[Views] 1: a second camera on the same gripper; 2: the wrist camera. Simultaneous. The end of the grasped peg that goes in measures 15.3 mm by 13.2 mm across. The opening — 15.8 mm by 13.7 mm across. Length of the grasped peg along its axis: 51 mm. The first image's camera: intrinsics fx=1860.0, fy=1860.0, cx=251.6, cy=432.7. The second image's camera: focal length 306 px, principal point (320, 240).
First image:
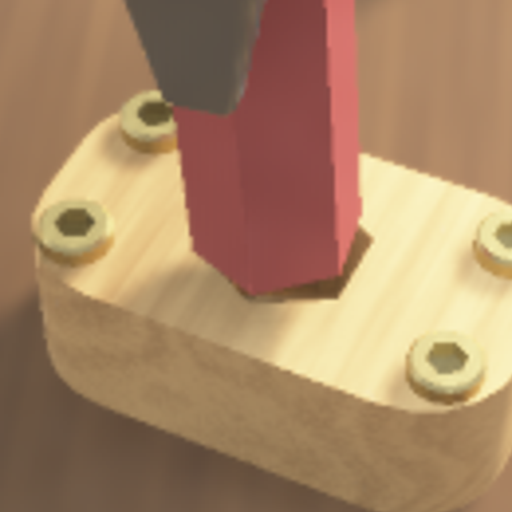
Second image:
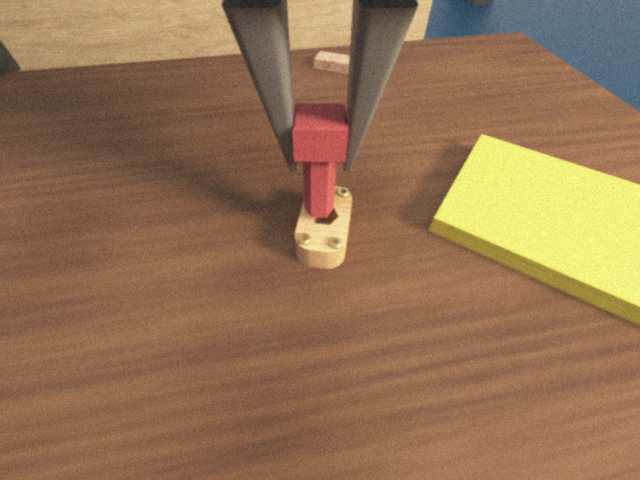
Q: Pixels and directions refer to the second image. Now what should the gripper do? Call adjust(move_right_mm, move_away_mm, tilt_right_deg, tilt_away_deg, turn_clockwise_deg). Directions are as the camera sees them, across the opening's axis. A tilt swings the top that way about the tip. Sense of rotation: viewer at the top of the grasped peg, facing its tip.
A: adjust(3.1, -0.1, -1, -5, 9)
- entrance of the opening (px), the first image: (287, 244)
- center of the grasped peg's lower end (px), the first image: (277, 232)
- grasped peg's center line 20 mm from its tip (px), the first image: (261, 52)
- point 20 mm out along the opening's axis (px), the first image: (291, 77)
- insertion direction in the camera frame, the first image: [0.00, 0.60, 0.80]
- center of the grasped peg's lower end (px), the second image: (318, 208)
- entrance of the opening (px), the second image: (324, 214)
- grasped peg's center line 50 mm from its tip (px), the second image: (320, 117)
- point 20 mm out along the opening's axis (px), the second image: (325, 187)
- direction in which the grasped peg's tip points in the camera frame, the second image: [-0.02, 0.66, 0.75]
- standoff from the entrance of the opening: 5 mm
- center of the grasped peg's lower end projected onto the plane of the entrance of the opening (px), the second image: (318, 214)
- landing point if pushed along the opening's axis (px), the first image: (276, 269)
